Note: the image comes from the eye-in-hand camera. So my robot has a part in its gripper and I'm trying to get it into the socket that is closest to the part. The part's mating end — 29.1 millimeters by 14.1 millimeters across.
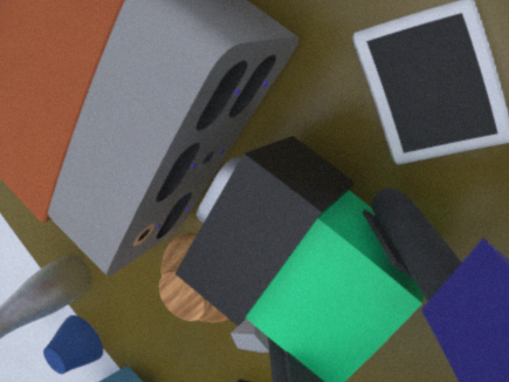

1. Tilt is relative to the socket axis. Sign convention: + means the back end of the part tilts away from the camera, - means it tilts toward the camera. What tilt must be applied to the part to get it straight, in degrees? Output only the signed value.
+3

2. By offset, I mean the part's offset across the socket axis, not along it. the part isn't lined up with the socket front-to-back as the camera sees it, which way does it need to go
forward, toward the camera

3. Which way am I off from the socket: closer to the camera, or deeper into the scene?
Deeper into the scene.

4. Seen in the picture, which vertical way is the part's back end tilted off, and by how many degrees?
Up, 4°

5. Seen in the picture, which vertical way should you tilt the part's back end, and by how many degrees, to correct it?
Down, 4°

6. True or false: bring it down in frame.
True
